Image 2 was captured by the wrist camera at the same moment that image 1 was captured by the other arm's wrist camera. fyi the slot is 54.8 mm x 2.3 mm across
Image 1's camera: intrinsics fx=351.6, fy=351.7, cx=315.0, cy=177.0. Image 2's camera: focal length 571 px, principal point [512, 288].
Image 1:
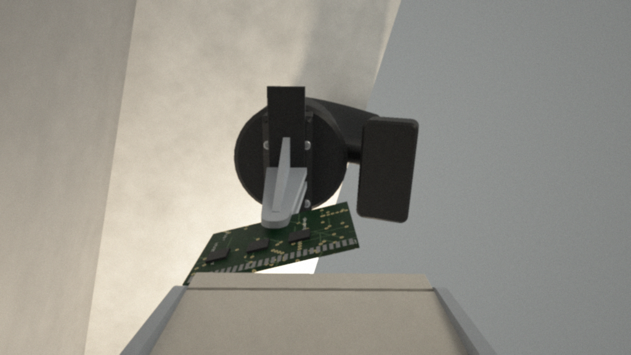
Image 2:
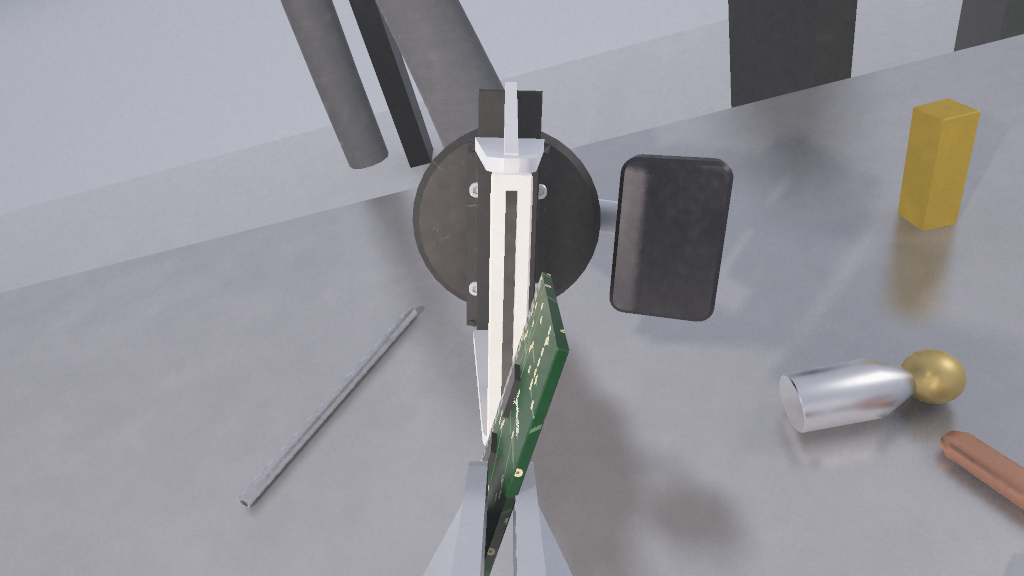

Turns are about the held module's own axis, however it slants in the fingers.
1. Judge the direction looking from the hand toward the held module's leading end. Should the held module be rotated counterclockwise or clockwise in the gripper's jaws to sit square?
Counterclockwise
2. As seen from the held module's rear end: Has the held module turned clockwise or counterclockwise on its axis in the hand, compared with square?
Clockwise
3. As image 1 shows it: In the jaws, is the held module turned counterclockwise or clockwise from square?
Counterclockwise
